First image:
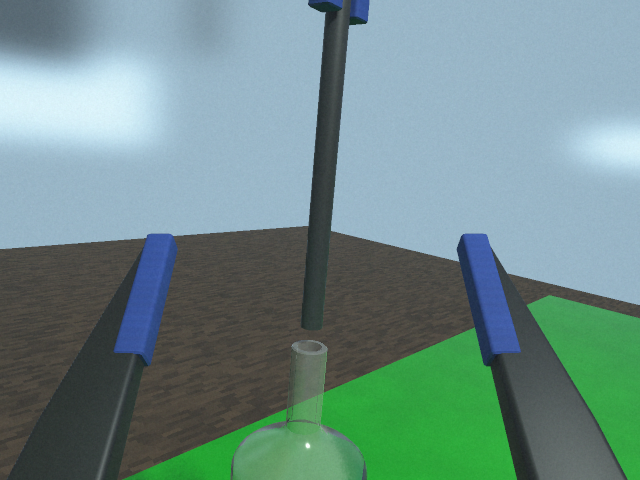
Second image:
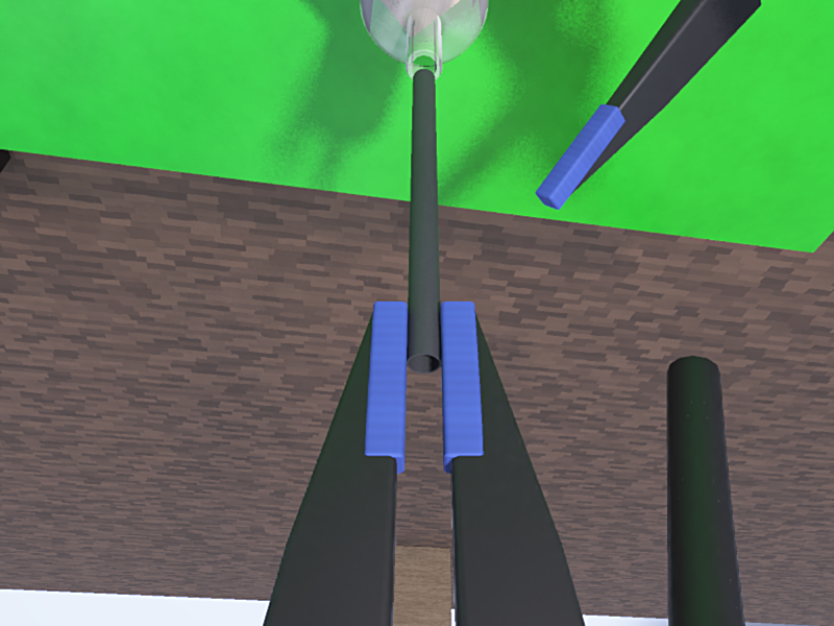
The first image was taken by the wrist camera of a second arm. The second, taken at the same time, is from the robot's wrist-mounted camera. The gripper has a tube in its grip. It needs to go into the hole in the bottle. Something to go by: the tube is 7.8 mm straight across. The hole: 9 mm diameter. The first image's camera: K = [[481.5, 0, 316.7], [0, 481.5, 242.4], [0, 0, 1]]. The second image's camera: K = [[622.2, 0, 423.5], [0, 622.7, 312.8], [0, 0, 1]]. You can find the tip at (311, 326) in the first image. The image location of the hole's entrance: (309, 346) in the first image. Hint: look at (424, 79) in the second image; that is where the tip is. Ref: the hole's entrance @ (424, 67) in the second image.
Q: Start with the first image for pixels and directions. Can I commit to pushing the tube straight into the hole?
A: Yes. It's lined up and straight, so push it straight in.
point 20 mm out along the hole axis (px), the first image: (314, 293)
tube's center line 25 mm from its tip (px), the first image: (317, 258)
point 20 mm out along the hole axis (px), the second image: (424, 99)
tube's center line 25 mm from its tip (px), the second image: (424, 121)
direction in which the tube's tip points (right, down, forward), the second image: [0.00, -0.77, 0.64]
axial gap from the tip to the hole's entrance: 7.6 mm
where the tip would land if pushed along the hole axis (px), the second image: (424, 67)
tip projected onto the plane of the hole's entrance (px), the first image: (309, 346)
